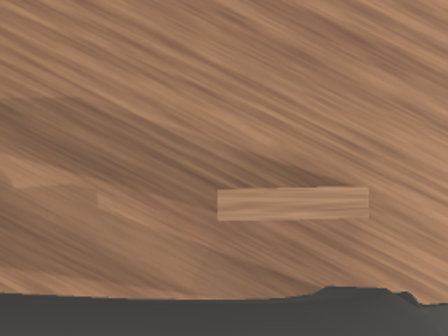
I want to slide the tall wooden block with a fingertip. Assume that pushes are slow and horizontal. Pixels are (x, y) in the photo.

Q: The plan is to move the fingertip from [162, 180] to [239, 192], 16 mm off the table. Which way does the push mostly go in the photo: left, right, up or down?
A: right

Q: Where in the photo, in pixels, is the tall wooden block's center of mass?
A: [297, 203]

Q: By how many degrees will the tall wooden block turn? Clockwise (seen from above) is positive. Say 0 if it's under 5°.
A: 0
